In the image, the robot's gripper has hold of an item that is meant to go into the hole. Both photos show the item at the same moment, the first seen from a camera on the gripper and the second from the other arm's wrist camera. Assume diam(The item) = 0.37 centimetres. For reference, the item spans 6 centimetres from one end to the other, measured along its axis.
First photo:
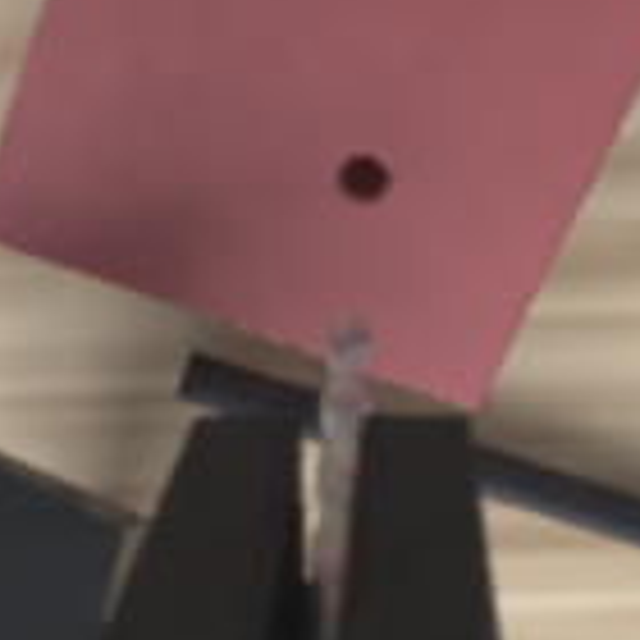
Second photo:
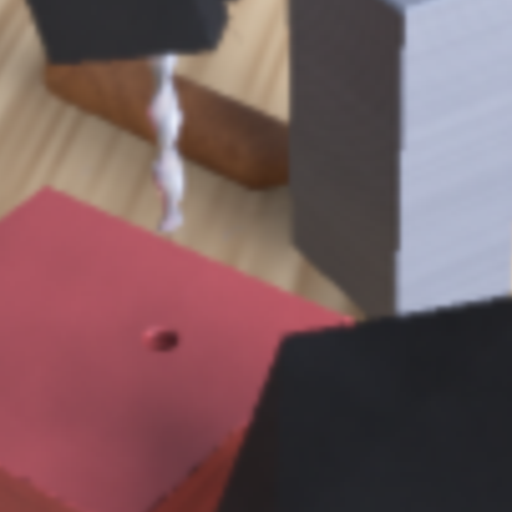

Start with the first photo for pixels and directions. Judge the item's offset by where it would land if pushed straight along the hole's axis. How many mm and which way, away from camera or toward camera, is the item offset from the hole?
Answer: 2.3 mm away from the camera.
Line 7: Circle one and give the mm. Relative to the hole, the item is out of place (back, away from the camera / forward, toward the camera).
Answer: Back, away from the camera, 2.3 mm
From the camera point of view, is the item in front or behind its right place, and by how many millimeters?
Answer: Behind, 2.3 mm
